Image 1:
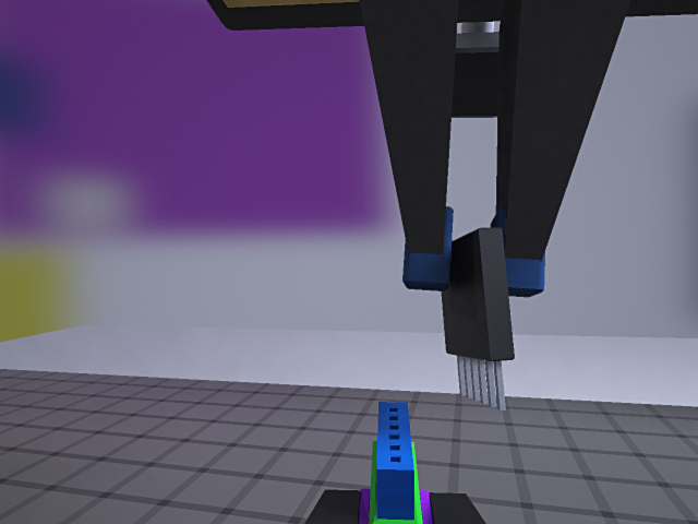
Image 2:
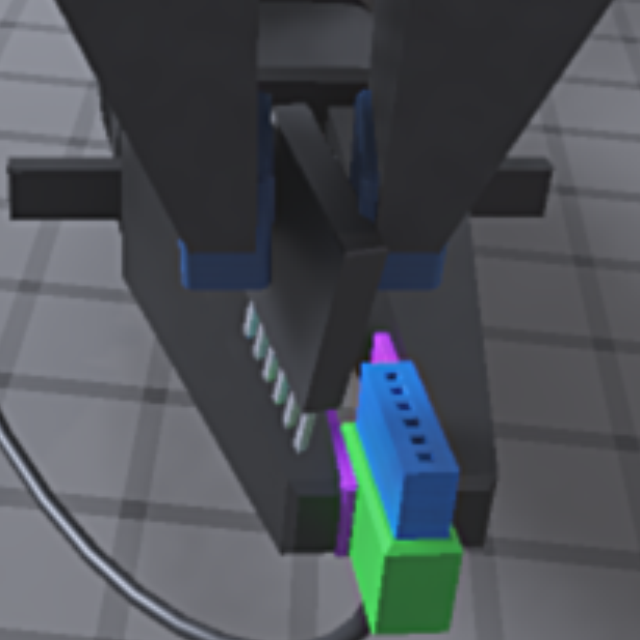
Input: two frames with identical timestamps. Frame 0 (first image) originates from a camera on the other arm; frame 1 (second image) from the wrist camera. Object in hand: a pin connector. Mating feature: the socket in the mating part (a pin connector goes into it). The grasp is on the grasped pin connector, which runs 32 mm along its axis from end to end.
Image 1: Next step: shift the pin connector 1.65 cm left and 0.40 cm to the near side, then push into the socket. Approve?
Not yet. Tilt the pin connector's tail end 5 deg right and 17 deg to the near side, pivoting on its tip. Twist it 14 deg clockwise, as seen from its tail end. Then make that move, and slide it straight in.

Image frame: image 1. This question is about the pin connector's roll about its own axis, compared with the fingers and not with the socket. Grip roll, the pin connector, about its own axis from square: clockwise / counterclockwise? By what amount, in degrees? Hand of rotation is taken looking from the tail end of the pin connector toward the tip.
counterclockwise, 19 deg
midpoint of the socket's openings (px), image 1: (394,431)
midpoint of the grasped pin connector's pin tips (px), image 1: (480,401)
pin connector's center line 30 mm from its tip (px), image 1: (467,249)
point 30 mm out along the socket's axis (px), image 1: (392,281)
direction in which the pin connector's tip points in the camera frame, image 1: [0.06, 0.99, -0.12]
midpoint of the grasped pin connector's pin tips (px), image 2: (274,388)
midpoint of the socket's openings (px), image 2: (408,413)
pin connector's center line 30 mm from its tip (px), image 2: (320,191)
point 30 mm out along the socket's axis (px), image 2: (439,183)
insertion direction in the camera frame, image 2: [-0.04, 0.86, 0.51]
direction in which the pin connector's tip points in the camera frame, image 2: [-0.13, 0.66, 0.74]
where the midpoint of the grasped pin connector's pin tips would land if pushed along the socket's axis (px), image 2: (271,427)
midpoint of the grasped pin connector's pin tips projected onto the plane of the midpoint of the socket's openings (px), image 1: (479,427)

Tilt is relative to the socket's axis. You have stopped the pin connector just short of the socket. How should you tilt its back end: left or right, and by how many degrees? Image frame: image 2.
Left, 7°
